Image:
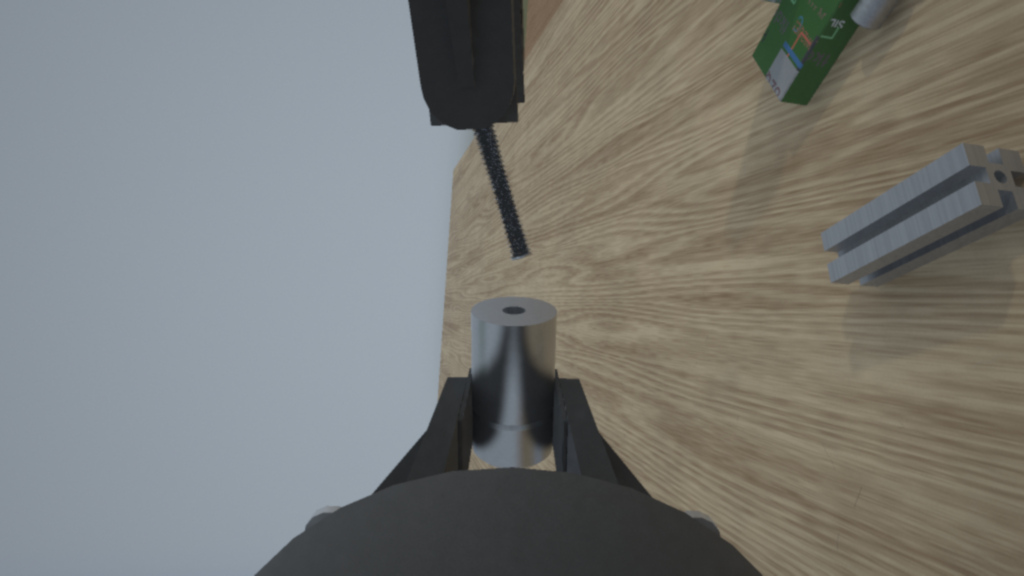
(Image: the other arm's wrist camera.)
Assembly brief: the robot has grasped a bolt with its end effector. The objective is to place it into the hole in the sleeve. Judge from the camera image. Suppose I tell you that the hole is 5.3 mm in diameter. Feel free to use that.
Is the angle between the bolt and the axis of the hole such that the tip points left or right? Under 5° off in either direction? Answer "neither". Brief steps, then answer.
Tip at (522, 257)
20 mm back along its center line: (495, 167)
If it were straight, that would be at (523, 163)
The difference has a component of 28.6 px left
At about 4.79 px/mm, that's 28.6 / 4.79 = 6.0 mm
Its rear end leans asin(6.0 / 20) = 17° that way, so its tip points right
=> right
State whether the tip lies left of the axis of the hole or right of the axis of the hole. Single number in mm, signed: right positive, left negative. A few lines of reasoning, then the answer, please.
Tip at (522, 257), hole at (513, 310)
Gap along the axis ≈ 12.5 mm
Pushed straight in, it lands at (521, 311)
Its miss has a component of 7.3 px right
Scale that way ≈ 4.49 px/mm
Offset = 7.3 / 4.49 = 1.6 mm
=> 1.6
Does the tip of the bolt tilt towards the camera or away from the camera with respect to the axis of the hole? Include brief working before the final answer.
If it were straight, the bolt would be seen about 75° from end-on
It's seen about 85° from end-on
Its rear end leans 85 - 75 = 10° away from the camera, so its tip points towards the camera
=> towards
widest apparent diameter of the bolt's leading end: 22 px
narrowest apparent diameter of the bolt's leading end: 2 px
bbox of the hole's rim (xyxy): [502, 306, 525, 314]
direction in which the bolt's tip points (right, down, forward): [0.29, 0.95, 0.13]
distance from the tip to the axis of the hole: 1.8 mm
